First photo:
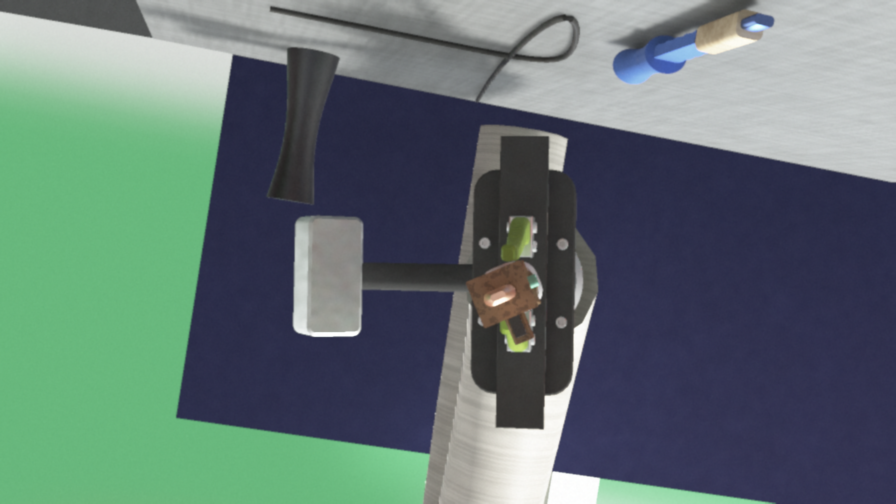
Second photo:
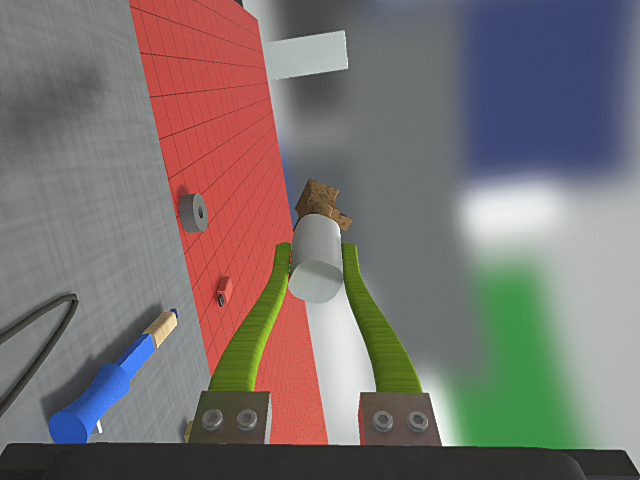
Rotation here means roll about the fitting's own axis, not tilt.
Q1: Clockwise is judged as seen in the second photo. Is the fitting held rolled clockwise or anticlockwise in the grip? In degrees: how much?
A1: clockwise, 24 deg

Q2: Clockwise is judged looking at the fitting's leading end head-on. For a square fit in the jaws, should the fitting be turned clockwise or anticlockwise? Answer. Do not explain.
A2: clockwise
